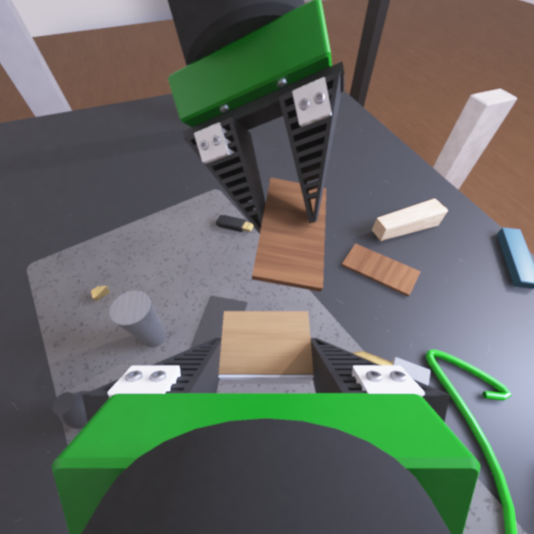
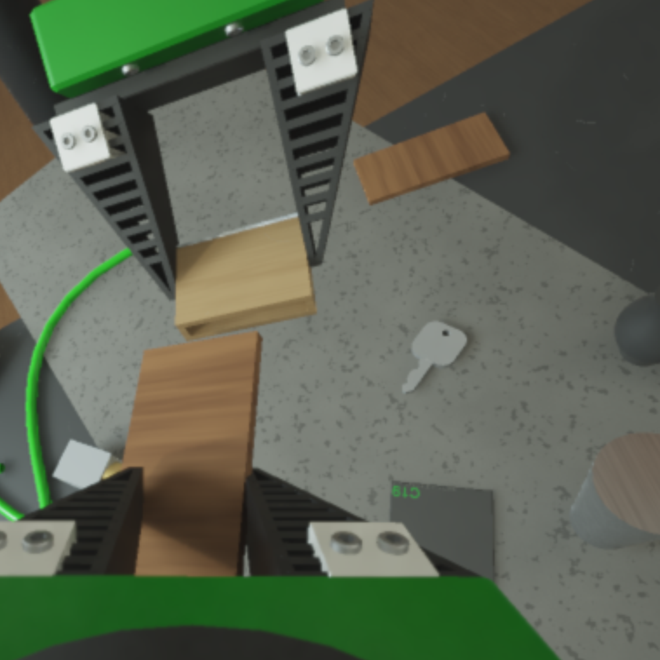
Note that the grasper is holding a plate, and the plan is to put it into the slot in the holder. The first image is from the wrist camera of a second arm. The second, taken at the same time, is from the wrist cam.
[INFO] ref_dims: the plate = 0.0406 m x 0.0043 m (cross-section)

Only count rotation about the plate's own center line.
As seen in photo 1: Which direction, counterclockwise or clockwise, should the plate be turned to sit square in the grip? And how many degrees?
counterclockwise, 29°
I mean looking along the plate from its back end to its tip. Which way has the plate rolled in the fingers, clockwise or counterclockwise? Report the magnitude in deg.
counterclockwise, 29°
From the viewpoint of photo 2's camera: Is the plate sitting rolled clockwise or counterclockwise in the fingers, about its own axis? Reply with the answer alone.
counterclockwise
